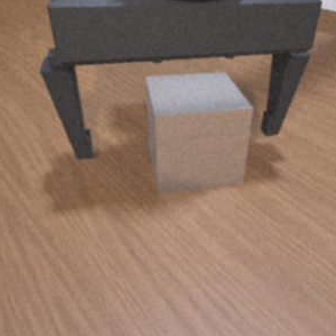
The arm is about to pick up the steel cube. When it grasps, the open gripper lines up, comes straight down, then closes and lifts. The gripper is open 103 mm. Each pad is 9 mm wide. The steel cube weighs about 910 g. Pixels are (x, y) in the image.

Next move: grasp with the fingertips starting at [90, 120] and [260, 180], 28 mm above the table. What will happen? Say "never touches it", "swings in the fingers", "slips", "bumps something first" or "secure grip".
slips
